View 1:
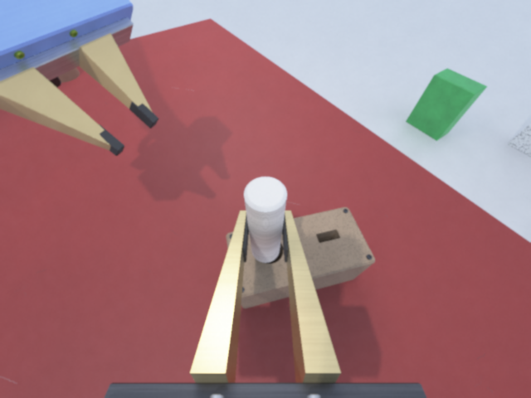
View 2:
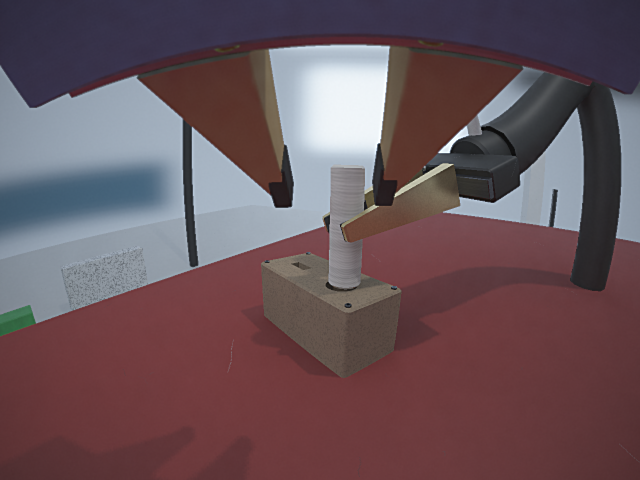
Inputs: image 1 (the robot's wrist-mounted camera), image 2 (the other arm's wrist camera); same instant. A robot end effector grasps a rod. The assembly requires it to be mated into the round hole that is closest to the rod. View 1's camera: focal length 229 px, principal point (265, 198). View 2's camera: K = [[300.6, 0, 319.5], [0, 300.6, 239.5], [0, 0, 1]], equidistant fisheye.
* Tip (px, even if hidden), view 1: (265, 249)
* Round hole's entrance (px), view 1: (269, 249)
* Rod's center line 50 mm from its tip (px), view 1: (265, 224)
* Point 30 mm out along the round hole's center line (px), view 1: (270, 236)
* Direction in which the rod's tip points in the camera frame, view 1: [0.00, 0.55, 0.83]
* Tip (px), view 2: (344, 283)
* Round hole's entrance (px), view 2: (341, 285)
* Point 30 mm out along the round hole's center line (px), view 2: (342, 248)
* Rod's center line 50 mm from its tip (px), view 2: (346, 220)
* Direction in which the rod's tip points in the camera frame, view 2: [-0.01, 0.97, 0.24]
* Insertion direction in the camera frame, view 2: [-0.01, 0.97, 0.24]
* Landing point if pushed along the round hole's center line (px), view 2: (344, 286)
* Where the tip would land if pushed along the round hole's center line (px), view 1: (265, 250)

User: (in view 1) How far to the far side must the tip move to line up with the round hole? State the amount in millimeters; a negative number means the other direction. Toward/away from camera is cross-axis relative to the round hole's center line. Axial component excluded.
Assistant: 0.8

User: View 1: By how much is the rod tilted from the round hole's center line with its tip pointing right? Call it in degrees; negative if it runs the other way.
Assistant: 0
